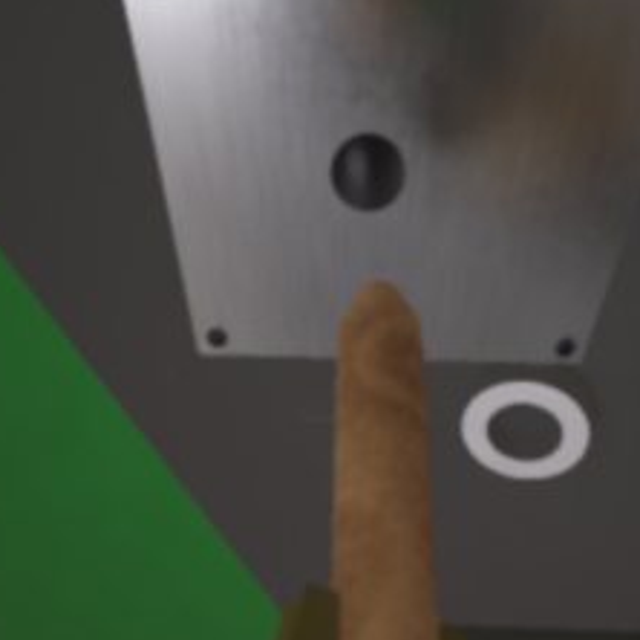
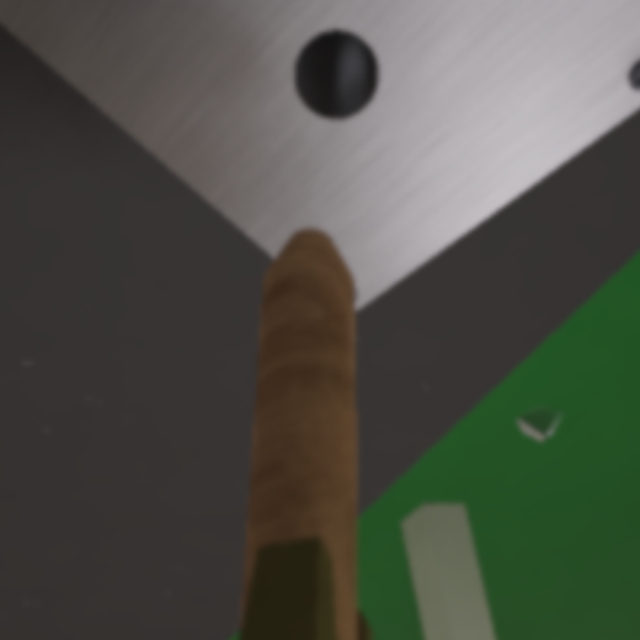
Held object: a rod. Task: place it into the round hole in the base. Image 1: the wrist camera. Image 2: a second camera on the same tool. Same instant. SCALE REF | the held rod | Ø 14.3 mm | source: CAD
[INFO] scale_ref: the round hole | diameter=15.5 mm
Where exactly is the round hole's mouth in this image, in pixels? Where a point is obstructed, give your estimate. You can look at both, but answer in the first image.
(368, 174)
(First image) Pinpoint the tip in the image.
(379, 301)
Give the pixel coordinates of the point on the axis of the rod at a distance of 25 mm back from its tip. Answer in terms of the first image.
(381, 407)
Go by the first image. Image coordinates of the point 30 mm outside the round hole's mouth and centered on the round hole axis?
(368, 270)
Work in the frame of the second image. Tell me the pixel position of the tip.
(310, 249)
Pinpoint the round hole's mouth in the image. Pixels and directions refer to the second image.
(336, 76)
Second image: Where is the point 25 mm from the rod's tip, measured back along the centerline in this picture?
(306, 369)
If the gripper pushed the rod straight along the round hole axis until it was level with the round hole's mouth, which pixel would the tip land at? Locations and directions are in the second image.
(315, 84)
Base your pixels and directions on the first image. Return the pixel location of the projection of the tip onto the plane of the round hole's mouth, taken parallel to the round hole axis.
(376, 155)
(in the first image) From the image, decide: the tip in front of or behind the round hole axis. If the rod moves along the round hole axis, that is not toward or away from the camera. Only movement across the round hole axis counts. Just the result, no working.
in front
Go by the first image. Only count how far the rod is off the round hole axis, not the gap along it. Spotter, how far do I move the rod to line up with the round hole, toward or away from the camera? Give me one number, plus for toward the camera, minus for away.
-4 mm
